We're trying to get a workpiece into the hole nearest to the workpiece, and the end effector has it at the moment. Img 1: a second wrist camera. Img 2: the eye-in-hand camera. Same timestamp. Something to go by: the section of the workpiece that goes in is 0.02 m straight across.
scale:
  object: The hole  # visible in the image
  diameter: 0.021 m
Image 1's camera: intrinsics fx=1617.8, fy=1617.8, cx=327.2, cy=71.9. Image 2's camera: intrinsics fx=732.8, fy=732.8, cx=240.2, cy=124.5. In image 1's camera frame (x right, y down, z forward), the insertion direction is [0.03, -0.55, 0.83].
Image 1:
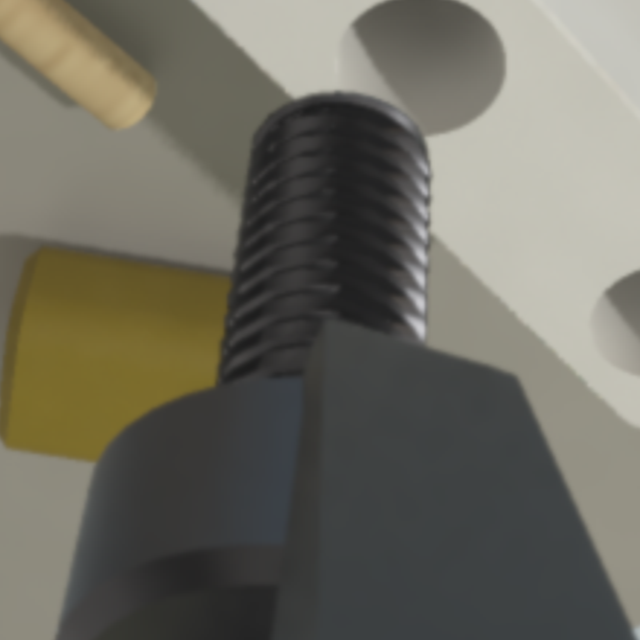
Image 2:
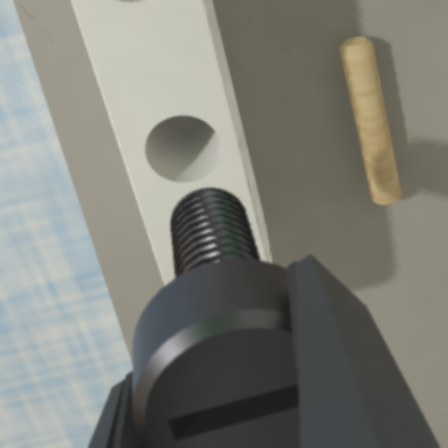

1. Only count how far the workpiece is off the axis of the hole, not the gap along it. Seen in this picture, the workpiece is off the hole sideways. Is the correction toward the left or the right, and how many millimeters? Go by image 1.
Toward the right, 9.0 mm
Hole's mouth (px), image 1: (420, 67)
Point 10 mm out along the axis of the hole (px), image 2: (182, 167)
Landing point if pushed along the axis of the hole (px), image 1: (346, 38)
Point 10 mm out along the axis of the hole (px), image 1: (421, 114)
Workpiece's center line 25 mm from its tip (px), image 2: (219, 277)
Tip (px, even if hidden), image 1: (341, 156)

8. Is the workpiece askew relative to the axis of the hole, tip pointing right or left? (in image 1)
Right

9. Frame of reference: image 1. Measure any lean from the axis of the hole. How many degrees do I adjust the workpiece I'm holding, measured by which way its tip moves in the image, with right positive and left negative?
-2°

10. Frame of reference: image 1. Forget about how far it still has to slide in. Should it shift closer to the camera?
No
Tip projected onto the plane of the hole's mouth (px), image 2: (206, 173)
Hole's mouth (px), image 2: (183, 149)
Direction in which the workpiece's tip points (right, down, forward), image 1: [0.07, -0.62, 0.78]
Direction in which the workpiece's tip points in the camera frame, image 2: [-0.14, -0.38, 0.92]

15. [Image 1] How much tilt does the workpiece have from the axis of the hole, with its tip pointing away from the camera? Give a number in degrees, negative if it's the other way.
-5

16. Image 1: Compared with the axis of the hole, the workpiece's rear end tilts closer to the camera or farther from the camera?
Farther
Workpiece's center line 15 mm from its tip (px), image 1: (332, 254)
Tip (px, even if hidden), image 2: (208, 220)
